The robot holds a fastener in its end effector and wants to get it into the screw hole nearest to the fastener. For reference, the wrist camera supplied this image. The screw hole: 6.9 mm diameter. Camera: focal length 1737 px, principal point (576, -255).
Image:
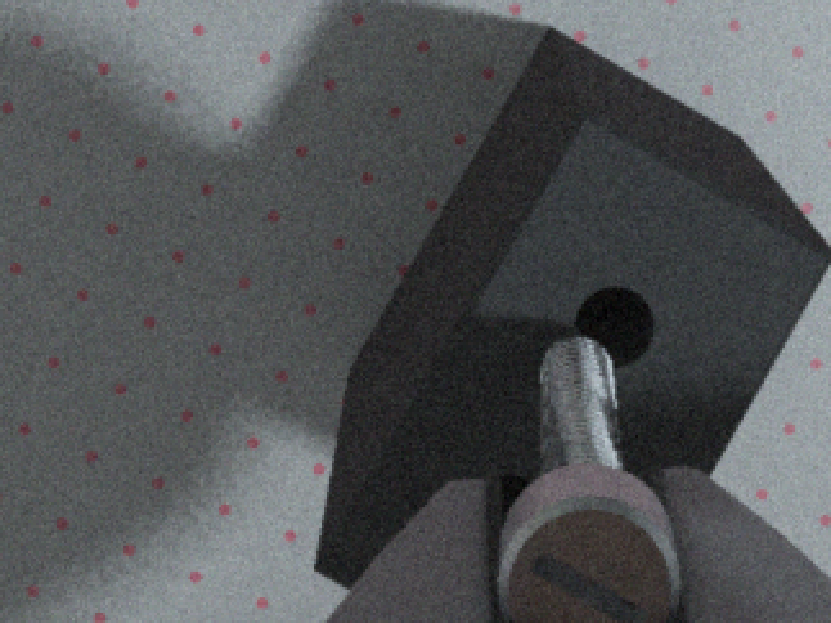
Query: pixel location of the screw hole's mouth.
(614, 327)

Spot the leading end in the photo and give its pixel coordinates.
(576, 369)

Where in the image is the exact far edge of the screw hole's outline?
(624, 366)

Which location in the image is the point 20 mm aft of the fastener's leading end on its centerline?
(582, 471)

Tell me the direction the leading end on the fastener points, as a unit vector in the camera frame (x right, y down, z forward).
[-0.02, -0.01, 1.00]

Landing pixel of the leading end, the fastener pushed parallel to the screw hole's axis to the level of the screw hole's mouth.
(574, 358)

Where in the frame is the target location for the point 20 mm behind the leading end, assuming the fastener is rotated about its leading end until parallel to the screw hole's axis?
(596, 462)

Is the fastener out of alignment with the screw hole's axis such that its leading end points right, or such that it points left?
Right

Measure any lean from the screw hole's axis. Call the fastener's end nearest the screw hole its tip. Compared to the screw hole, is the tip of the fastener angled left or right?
Right.

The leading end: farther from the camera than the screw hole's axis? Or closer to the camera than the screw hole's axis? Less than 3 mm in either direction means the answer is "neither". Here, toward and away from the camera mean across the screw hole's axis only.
neither

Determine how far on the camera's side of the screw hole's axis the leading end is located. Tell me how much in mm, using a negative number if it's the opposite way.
-2

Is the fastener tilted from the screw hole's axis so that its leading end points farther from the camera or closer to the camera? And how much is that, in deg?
1° closer
